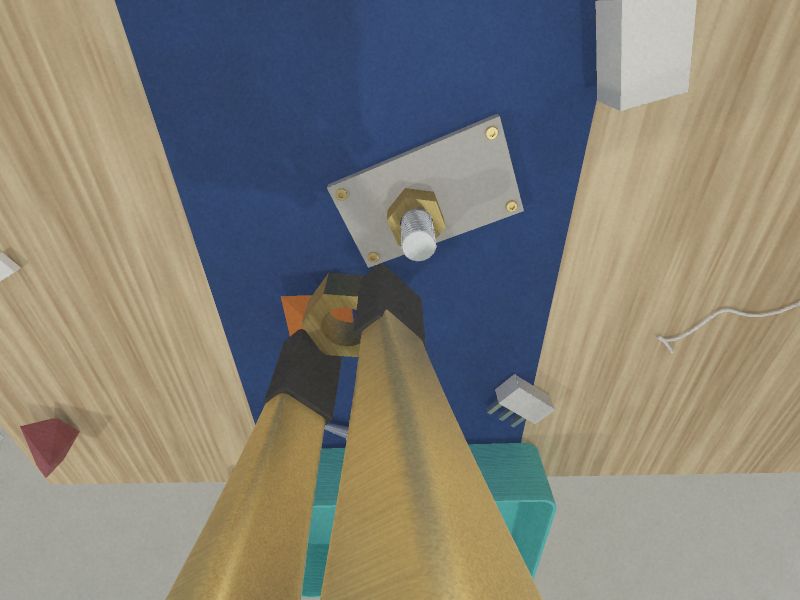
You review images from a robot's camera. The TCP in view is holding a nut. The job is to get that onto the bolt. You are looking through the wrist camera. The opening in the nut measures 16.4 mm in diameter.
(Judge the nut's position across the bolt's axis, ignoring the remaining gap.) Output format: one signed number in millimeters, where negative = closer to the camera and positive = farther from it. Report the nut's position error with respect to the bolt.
1.4

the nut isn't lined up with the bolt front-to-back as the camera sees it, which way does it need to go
forward, toward the camera

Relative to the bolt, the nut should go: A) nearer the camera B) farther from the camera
A

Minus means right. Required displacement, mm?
-27.0 mm

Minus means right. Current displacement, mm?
27.0 mm

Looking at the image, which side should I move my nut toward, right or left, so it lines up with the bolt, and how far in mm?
Right, 27.0 mm
